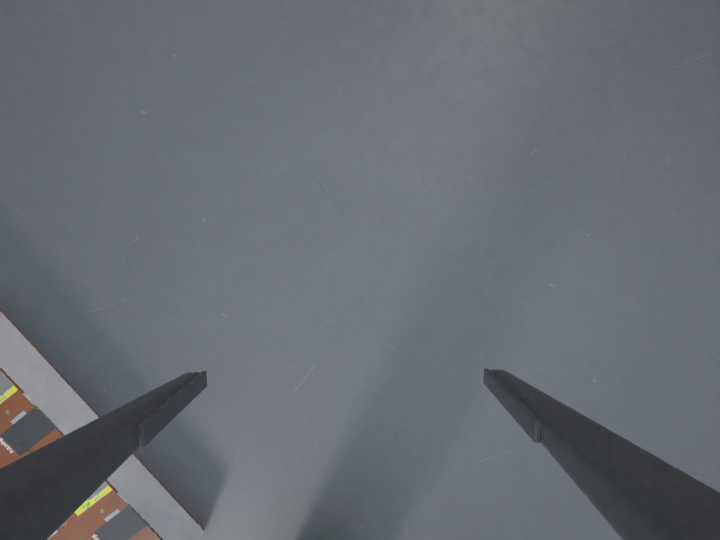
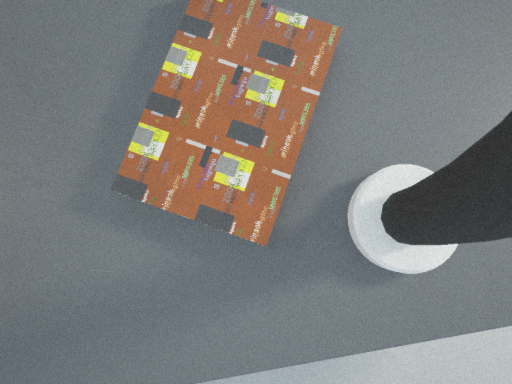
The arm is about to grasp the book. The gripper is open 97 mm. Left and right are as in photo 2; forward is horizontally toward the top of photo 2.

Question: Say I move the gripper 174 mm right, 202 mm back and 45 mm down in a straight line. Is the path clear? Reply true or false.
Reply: true
